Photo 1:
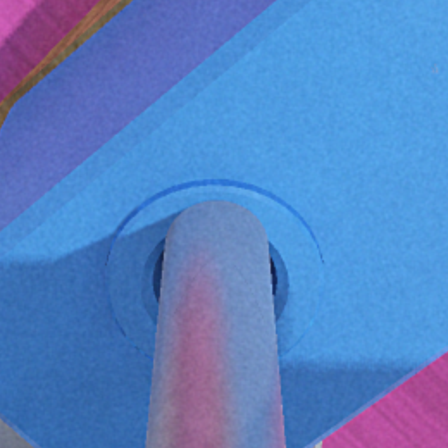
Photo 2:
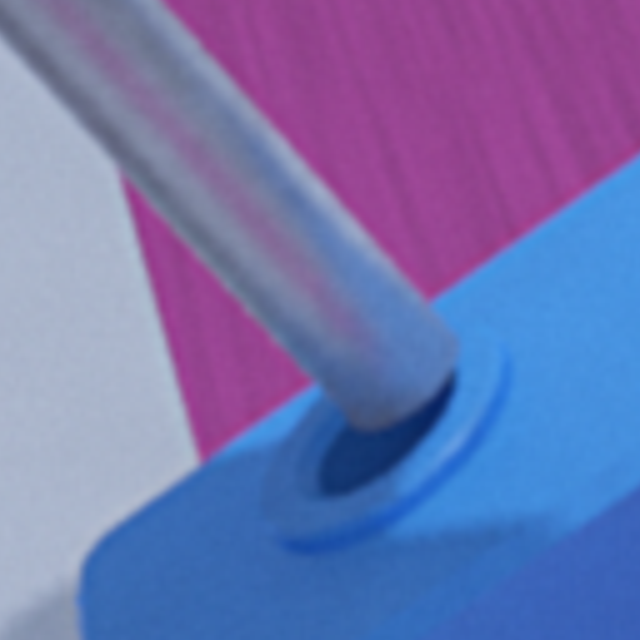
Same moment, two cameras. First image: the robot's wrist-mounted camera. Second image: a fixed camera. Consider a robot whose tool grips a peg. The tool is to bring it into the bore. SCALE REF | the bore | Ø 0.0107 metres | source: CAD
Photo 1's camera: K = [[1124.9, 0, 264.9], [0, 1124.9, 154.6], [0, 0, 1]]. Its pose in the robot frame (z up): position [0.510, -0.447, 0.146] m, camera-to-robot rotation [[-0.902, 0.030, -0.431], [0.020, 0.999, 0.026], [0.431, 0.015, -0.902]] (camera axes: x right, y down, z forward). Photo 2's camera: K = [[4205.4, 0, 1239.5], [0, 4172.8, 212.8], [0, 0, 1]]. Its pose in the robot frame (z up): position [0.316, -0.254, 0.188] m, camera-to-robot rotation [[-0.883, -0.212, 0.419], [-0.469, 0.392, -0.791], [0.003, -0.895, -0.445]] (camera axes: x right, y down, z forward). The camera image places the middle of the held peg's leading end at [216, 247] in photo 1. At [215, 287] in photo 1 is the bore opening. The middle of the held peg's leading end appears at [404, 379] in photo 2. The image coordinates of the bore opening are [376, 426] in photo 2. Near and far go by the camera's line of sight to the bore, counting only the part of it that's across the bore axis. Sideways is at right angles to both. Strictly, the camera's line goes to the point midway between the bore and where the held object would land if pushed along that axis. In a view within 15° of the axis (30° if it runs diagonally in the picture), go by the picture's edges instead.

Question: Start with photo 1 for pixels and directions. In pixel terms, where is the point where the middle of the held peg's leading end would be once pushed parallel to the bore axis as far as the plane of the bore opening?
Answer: [216, 246]
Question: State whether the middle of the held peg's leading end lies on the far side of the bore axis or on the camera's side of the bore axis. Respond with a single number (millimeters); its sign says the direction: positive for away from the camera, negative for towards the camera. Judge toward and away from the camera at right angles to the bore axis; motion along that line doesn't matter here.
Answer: -4
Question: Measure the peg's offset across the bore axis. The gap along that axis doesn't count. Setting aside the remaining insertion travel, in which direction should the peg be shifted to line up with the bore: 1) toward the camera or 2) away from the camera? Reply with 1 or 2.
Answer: 2
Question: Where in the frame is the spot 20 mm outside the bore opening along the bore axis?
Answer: [213, 432]
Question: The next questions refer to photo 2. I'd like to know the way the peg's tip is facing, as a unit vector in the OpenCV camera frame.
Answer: [0.50, 0.70, 0.51]
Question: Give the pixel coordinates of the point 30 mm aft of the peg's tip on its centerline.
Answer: [103, 45]
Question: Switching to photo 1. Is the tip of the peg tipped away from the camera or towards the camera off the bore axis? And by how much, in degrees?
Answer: 0 degrees
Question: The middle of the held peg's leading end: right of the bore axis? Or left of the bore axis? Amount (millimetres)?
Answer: 0 mm
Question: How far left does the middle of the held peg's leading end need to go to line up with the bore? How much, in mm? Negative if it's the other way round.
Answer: 0
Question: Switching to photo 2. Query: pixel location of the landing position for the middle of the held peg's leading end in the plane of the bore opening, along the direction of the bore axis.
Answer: [405, 381]
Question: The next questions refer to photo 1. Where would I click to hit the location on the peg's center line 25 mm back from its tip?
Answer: [215, 432]
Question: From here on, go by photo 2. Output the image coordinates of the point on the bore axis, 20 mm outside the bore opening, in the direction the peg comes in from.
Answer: [176, 207]
